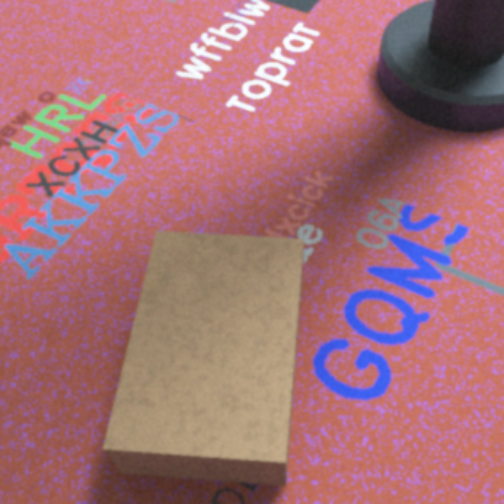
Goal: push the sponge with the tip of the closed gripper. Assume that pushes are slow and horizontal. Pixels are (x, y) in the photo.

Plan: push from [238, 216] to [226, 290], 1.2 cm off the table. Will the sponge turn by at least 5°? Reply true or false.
false
